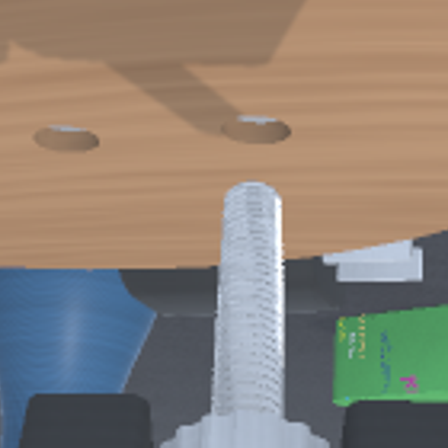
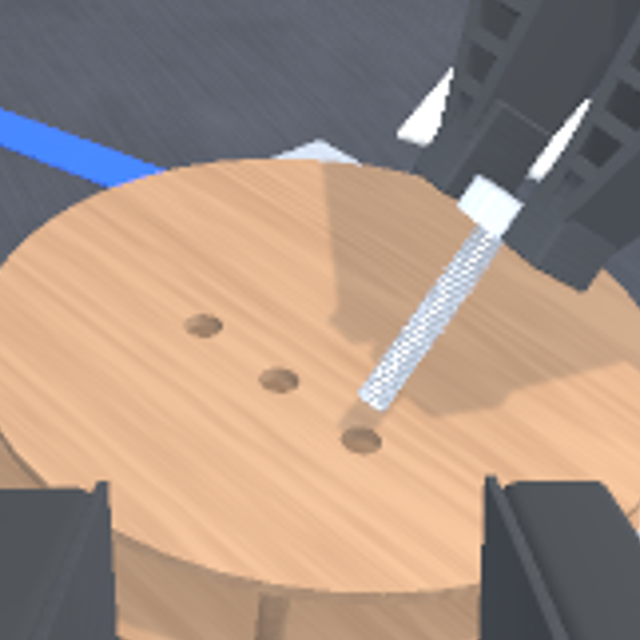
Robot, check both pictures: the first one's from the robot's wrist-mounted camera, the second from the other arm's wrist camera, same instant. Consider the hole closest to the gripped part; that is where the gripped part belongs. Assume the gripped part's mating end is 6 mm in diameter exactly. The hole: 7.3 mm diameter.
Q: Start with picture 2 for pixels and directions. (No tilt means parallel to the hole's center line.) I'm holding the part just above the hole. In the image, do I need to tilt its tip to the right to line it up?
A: Yes
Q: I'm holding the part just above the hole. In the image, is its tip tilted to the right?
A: No
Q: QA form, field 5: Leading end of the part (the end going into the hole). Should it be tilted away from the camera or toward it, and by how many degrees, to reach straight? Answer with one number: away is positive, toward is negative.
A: 23°
